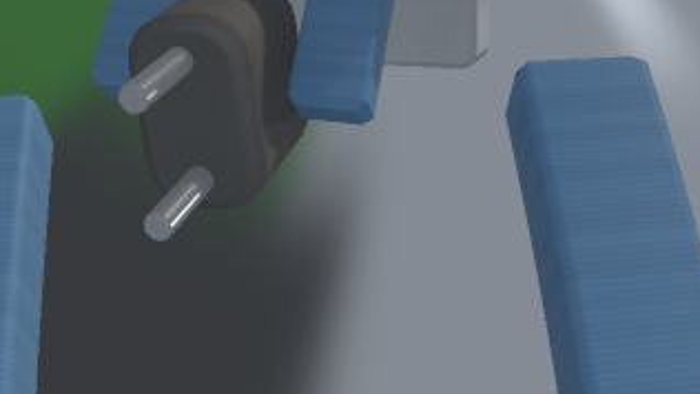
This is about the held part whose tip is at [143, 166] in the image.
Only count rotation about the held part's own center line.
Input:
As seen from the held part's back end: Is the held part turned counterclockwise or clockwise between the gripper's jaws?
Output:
Clockwise
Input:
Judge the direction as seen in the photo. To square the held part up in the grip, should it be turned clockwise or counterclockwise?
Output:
Clockwise
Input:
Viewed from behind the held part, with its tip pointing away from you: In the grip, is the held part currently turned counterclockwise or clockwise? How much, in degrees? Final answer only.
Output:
Clockwise, 8 deg
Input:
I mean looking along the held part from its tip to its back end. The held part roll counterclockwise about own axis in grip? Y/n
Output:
Yes
